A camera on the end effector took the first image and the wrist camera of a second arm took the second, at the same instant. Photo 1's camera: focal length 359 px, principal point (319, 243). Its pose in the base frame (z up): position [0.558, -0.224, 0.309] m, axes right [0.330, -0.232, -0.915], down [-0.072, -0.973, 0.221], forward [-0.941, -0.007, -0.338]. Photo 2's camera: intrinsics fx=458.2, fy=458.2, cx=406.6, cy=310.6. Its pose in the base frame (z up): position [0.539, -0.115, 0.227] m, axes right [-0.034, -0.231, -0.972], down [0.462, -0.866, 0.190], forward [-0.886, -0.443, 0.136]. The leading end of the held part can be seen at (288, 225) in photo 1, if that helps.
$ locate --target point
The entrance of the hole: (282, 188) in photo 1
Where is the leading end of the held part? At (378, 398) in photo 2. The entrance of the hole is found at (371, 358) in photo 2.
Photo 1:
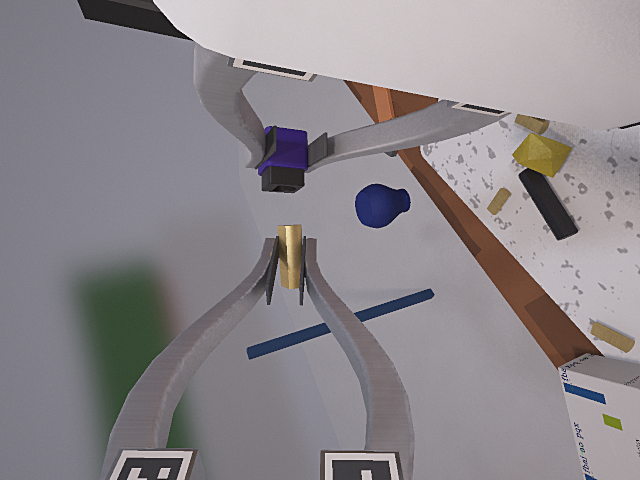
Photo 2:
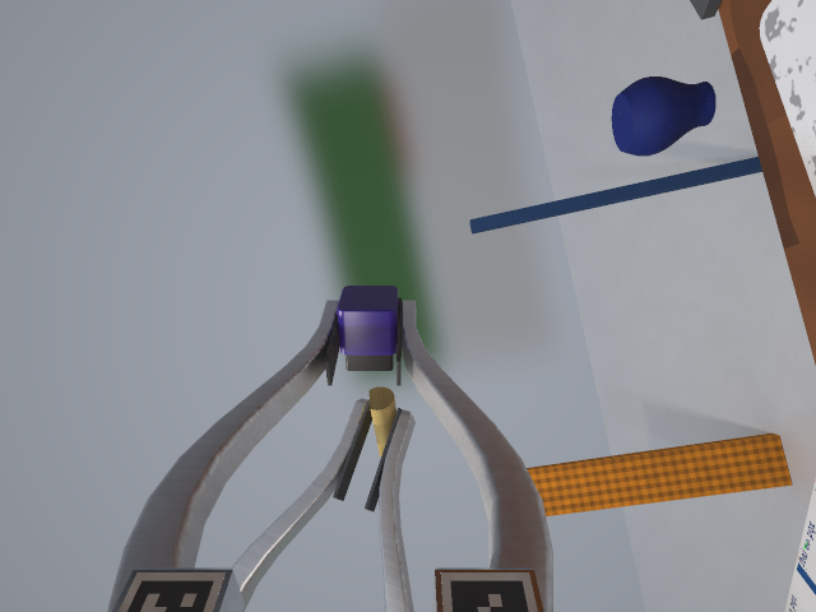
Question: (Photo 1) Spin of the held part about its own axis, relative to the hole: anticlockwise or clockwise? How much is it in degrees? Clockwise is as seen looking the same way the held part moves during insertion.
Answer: 7° clockwise
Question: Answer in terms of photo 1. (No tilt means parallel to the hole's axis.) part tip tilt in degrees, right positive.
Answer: -3
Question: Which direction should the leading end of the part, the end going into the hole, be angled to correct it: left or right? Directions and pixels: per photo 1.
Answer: right
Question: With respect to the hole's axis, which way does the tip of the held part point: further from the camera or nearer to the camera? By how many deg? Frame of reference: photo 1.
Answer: 9° nearer
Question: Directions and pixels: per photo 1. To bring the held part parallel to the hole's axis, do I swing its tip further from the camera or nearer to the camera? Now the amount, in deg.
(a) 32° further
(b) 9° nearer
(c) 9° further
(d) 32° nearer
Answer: c
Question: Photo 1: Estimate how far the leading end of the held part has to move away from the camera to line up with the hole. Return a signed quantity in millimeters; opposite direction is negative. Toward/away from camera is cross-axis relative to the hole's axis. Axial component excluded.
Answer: 0.7
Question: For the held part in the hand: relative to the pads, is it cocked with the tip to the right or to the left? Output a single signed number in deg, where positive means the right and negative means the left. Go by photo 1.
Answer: -3
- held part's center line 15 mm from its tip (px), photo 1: (290, 259)
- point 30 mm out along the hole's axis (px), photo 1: (283, 256)
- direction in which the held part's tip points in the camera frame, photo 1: [-0.05, -0.99, -0.09]
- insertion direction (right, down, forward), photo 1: [-0.01, -1.00, 0.07]
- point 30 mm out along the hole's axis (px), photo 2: (374, 424)
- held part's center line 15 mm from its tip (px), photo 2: (383, 425)
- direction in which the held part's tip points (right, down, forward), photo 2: [-0.09, -0.81, -0.58]
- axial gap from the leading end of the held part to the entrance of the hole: 16.4 mm
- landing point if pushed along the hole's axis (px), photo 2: (377, 360)
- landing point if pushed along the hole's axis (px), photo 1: (288, 188)
